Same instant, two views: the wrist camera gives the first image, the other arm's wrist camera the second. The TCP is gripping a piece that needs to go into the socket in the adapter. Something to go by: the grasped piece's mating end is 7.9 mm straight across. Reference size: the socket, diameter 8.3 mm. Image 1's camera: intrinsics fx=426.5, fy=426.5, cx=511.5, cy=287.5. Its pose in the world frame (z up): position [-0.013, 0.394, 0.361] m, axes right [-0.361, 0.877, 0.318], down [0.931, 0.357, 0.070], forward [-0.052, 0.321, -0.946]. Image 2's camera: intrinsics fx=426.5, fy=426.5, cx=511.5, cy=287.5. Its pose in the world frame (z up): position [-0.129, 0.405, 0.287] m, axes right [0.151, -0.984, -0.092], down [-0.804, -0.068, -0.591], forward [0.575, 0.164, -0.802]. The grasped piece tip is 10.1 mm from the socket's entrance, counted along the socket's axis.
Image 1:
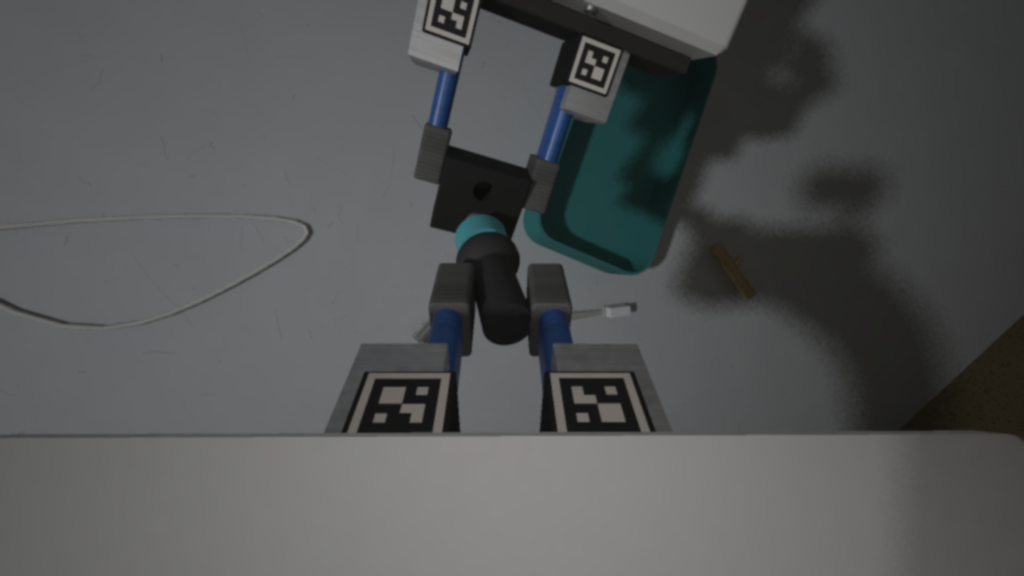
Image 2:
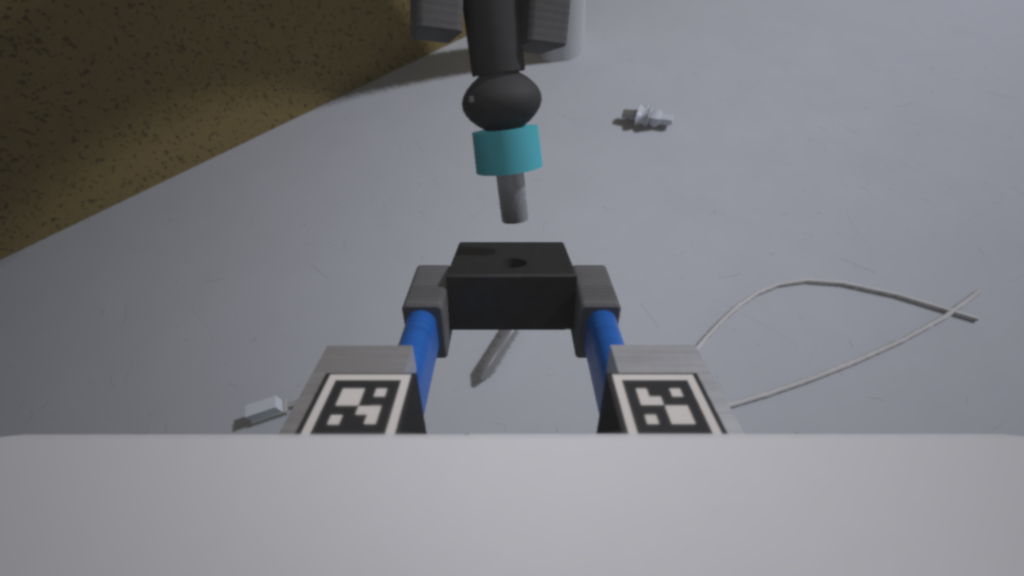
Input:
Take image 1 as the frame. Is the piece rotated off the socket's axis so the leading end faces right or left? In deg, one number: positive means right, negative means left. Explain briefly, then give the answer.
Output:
Leading end at (475, 221)
50 mm back along its center line: (497, 292)
If it were straight, that would be at (477, 293)
The difference has a component of 20.3 px right
At about 3.44 px/mm, that's 20.3 / 3.44 = 5.9 mm
Its tail end leans asin(5.9 / 50) = 7° that way, so its leading end points left
So: -7

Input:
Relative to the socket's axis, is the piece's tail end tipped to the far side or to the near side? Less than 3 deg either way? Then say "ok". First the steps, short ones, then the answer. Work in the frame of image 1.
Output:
If it were straight, the piece would be seen about 24° from end-on
It's seen about 25° from end-on
Its tail end leans 25 - 24 = 1° to the far side, so its leading end points to the near side
So: ok

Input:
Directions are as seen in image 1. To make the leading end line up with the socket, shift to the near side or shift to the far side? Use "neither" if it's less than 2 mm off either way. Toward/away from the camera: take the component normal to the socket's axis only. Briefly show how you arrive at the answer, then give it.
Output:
Image 1: leading end at (475, 221), socket at (483, 191)
Image 2: leading end at (515, 220), socket at (512, 262)
Let g be the gap along the axis, d the offset away from image 1's camera, and s the offset to the right in image 1
s ≈ -3.7 mm
In image 1 it looks 11.2 mm out along the axis: 0.35 g + 0.94 d + 0.03 s = 11.2
In image 2 it looks 12.5 mm out along the axis: 0.94 g + 0.31 d - 0.11 s = 12.5
Solving: g = 10.1 mm, d = 8.3 mm
So: near side

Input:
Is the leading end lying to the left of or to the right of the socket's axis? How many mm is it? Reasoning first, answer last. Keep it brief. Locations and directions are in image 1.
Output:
Leading end at (475, 221), socket at (483, 191)
Gap along the axis ≈ 10.1 mm
Pushed straight in, it lands at (475, 211)
Its miss has a component of 9.3 px left
Scale that way ≈ 2.49 px/mm
Offset = 9.3 / 2.49 = 3.7 mm
So: left, 3.7 mm
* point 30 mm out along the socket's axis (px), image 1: (485, 223)
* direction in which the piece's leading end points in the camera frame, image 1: [-0.20, -0.54, 0.82]
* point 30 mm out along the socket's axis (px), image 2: (512, 152)
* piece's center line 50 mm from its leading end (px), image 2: (492, 22)
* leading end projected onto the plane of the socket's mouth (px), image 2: (515, 252)
